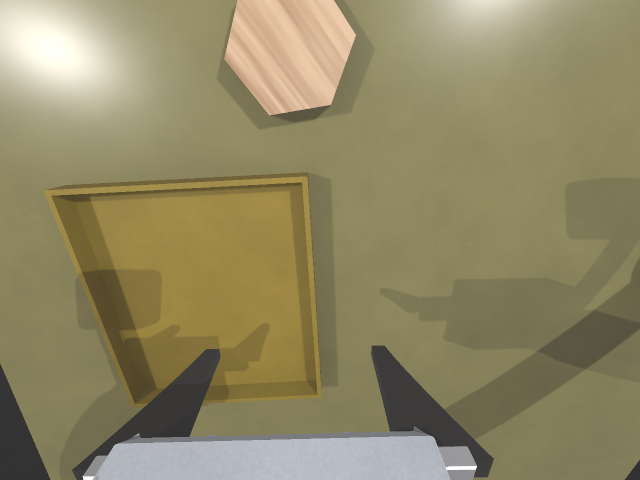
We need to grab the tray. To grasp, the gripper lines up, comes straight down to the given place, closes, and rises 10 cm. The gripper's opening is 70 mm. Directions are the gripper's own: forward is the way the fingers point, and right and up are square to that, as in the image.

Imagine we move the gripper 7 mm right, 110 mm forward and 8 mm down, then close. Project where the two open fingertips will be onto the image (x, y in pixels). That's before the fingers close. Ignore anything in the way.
[270, 262] and [354, 261]

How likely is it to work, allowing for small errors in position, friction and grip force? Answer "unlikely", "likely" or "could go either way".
likely
